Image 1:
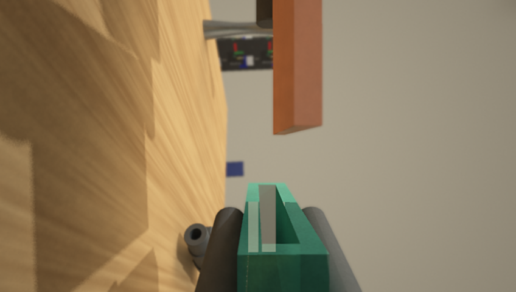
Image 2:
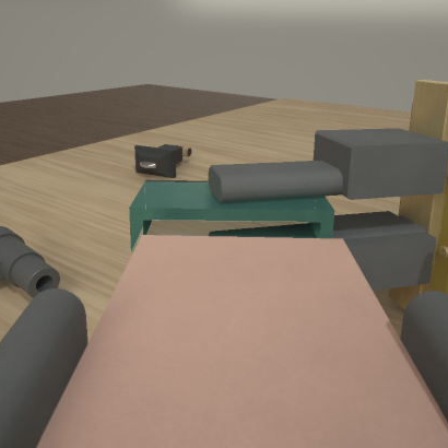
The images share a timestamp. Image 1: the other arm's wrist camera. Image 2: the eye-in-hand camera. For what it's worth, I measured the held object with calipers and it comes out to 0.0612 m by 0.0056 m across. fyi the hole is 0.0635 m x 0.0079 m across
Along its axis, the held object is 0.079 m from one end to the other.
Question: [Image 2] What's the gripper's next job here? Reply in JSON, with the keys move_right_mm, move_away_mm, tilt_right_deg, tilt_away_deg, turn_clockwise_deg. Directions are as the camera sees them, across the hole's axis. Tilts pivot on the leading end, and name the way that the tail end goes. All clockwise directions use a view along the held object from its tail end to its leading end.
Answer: {"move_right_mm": -3.1, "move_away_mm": 4.9, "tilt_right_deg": 1, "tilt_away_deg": 0, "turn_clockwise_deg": 0}
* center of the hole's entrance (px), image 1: x=271, y=203
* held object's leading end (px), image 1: x=288, y=132
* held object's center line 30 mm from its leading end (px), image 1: x=288, y=37
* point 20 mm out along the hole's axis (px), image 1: x=271, y=142
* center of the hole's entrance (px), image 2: x=232, y=231
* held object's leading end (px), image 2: x=242, y=245
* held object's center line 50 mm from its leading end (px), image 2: x=246, y=348
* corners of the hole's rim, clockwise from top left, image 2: x=142, y=220, x=320, y=222, x=319, y=242, x=143, y=240
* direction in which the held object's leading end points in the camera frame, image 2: [-0.01, -0.27, 0.96]
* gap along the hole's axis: 23.3 mm
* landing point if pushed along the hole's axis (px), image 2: x=239, y=218
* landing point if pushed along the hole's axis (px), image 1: x=288, y=205
